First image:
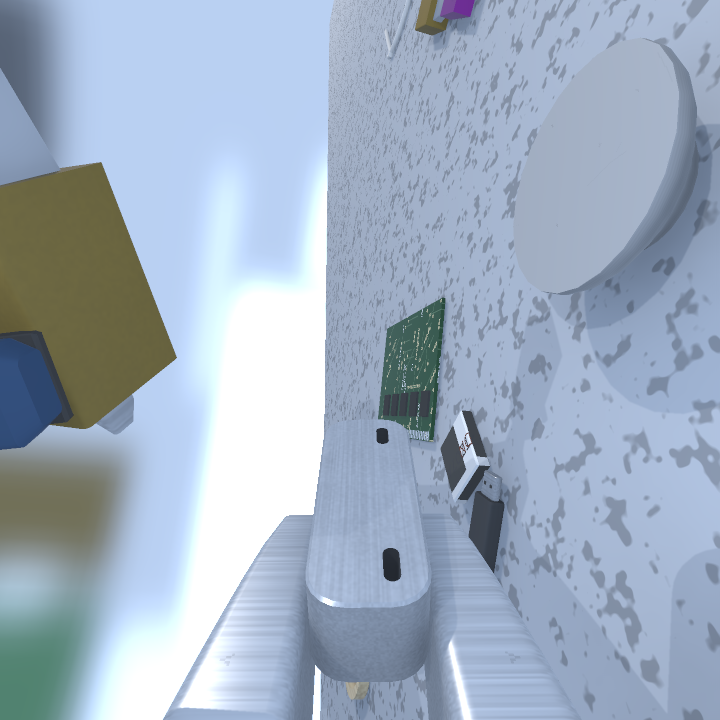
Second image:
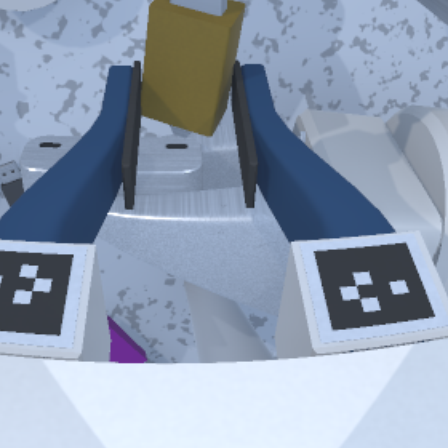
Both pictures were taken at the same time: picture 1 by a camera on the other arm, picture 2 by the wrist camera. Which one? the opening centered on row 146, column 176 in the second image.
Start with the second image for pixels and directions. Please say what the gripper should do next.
Swing the held insert's tail end 7° left and 8° away from the camera, pivoting on its tip. Turn it 20° counterclockwise, as seen from its tail end. Move the held insert 0.09 cm left and 3.61 cm away from the camera. Then push it straight in.
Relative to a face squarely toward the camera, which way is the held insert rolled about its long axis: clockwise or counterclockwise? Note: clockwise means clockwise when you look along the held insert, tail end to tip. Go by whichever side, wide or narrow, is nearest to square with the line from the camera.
clockwise
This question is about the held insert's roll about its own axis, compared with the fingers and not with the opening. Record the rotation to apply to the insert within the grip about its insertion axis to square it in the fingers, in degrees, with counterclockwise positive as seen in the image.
+21°
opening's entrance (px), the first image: [391, 564]
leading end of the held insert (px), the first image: [123, 427]
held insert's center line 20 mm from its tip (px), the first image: [56, 288]
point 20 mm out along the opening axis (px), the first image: [392, 453]
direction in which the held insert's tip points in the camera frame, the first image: [0.16, 0.87, 0.48]
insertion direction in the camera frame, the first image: [0.02, 0.93, 0.38]
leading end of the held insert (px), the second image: [180, 135]
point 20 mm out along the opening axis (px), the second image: [176, 84]
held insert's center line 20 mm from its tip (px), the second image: [191, 57]
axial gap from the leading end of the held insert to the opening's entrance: 2.55 cm
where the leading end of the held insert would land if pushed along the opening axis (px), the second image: [181, 225]
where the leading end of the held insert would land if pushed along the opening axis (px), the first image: [156, 571]
